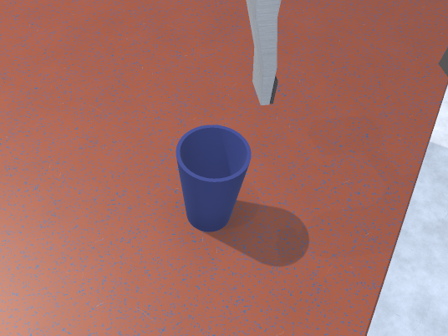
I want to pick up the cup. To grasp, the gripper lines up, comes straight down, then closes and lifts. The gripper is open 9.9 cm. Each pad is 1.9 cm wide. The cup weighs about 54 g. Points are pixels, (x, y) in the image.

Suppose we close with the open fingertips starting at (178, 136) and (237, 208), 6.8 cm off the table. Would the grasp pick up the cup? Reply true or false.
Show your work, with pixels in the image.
Way in: clear.
The fingers overlap it by 2.8 cm from their tips.
Width at the pads: 6.1 cm
Once gripped, the pads press on it about 5° from head-on.
Weight: about 54 g
Center of mass: (210, 186), 0.4 cm horizontally from the middle of where it's gripped
The pads can hold that.
Answer: true
